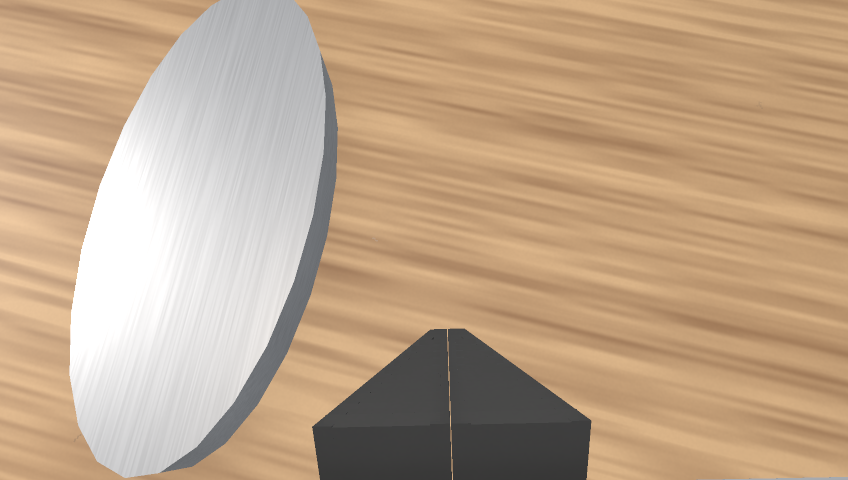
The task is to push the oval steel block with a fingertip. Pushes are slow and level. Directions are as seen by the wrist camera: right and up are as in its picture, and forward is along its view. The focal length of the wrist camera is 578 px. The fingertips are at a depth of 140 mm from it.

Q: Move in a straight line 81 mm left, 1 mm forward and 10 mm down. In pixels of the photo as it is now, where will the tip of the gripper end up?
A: [116, 395]

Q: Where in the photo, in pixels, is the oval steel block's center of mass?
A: [217, 211]

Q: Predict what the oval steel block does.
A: It slides, and turns clockwise by about 25° (seen from above).
